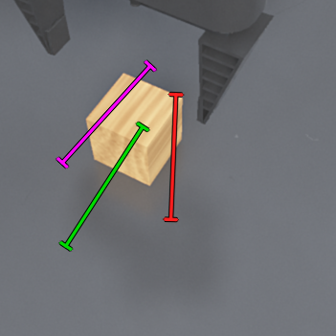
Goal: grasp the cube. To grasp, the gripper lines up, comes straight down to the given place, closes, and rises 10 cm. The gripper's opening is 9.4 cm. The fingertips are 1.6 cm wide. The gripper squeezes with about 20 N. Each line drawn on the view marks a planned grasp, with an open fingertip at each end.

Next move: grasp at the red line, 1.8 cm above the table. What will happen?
It slips out of the fingers as they lift.
